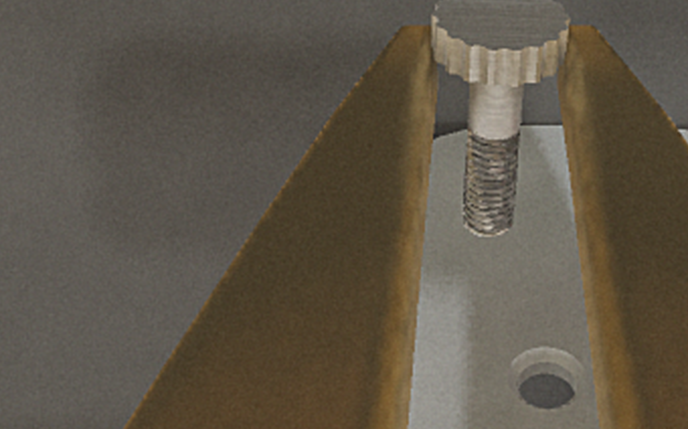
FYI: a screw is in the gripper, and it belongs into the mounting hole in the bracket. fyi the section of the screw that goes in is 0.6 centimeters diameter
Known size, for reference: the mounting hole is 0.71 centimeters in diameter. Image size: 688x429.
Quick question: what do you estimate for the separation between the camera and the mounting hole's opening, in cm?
13.7 cm

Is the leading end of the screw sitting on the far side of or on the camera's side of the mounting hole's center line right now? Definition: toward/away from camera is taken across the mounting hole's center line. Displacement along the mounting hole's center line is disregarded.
Far side

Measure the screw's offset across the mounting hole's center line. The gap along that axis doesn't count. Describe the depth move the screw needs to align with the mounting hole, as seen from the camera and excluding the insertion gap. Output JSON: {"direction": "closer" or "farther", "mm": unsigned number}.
{"direction": "closer", "mm": 2.2}

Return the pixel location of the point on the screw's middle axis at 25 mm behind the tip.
(499, 33)

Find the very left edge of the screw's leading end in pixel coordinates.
(462, 219)

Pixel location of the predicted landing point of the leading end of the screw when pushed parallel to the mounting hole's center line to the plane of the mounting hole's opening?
(487, 361)

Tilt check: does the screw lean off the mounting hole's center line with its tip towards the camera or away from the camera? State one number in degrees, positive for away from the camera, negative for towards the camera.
2

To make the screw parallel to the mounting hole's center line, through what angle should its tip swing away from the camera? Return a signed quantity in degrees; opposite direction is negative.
-2

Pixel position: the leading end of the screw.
(487, 221)

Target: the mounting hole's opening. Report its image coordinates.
(546, 377)

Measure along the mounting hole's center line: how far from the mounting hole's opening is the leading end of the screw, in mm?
21.4 mm

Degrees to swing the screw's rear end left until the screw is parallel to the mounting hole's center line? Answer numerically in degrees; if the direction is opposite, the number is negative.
3

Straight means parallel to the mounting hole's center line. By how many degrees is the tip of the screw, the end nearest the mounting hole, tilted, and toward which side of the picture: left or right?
3° to the left
